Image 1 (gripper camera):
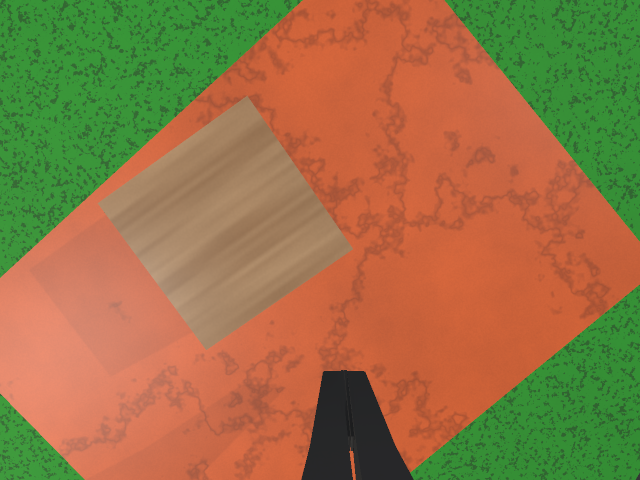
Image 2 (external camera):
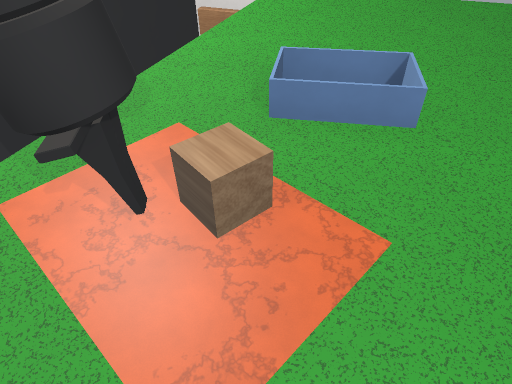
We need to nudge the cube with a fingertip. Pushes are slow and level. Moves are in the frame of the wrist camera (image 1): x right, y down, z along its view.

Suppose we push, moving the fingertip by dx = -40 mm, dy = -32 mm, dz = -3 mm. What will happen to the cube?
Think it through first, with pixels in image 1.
The push goes from [343, 375] to [239, 293].
In image 1, it goes mostly left.
The center of mass is at [243, 222]. Projected to the push's height, it's at [239, 223].
The push's line passes below the center of mass.
Pushing left, below the center of mass, turns it clockwise.
Answer: It slides, and turns clockwise by about 15° (seen from above).

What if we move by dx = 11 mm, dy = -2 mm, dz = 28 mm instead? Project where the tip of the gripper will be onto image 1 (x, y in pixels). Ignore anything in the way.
[364, 350]

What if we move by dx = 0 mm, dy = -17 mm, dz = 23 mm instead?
[340, 319]
